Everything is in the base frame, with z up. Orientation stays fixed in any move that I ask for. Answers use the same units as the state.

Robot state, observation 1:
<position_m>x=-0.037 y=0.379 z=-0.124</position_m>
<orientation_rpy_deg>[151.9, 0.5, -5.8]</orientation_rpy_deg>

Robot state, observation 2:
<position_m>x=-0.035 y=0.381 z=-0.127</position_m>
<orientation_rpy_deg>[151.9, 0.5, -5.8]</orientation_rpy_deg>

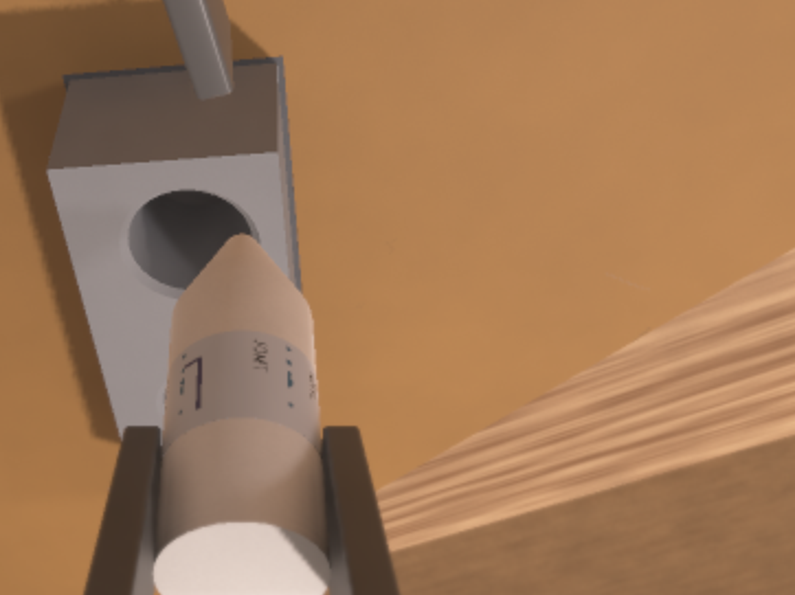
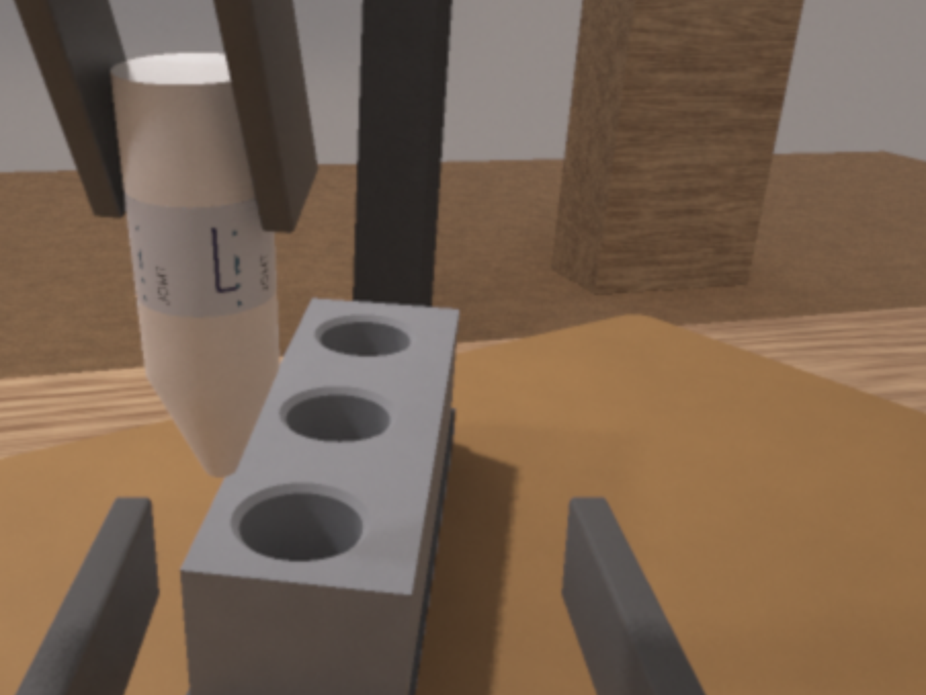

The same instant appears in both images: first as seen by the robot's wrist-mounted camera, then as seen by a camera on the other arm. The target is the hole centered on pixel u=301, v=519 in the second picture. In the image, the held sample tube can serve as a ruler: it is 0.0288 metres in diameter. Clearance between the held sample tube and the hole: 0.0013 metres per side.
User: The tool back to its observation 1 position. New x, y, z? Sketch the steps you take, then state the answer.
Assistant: Now at x=-0.035 y=0.381 z=-0.127
Move by x=-0.002 y=-0.002 z=0.003
x: -0.035 - 0.002 = -0.037
y: 0.381 - 0.002 = 0.379
z: -0.127 + 0.003 = -0.124
=> x=-0.037 y=0.379 z=-0.124
